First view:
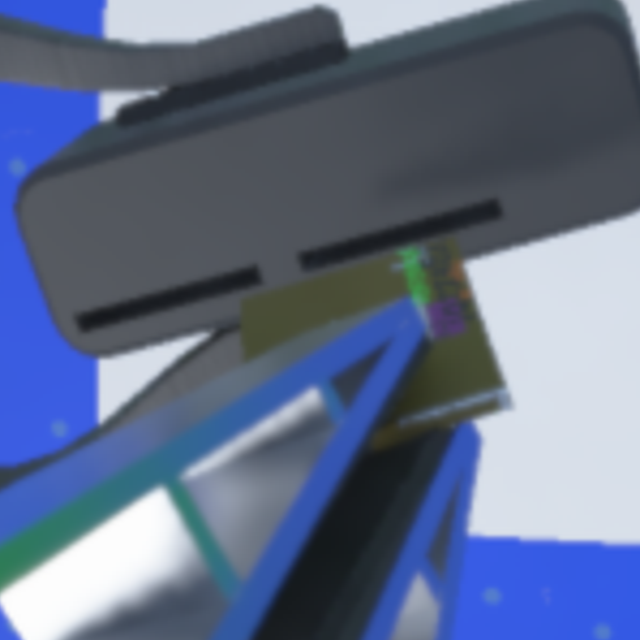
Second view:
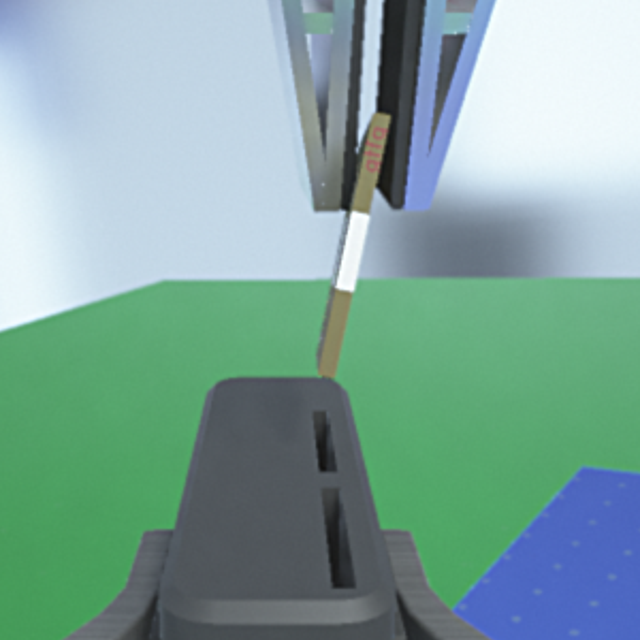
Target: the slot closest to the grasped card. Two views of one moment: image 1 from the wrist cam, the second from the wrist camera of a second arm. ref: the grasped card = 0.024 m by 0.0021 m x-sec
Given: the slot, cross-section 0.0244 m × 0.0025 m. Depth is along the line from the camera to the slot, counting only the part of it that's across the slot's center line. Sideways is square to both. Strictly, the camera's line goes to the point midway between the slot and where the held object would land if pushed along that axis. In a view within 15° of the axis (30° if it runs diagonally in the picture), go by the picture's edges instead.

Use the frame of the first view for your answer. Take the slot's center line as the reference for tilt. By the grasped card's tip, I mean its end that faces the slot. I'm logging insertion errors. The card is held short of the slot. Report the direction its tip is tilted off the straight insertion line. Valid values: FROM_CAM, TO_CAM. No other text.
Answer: TO_CAM

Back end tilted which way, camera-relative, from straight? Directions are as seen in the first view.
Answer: Away from the camera.

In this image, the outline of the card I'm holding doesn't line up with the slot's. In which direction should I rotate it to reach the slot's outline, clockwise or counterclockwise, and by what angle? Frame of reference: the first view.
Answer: Counterclockwise, 3°.

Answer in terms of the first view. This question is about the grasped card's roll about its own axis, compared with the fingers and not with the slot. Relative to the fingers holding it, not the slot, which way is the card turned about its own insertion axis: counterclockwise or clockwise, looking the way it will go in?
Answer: Clockwise

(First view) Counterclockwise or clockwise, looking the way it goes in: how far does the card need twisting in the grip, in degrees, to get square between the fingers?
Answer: counterclockwise, 10 degrees

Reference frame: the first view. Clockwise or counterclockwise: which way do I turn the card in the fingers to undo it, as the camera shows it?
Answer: counterclockwise

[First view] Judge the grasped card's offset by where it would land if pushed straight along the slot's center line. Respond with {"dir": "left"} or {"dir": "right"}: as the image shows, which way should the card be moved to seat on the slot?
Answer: {"dir": "right"}

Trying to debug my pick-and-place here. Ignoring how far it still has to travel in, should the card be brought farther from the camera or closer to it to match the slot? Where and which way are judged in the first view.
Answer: Closer

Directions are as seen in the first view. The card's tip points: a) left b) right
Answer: a

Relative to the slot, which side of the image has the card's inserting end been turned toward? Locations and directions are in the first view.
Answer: Left
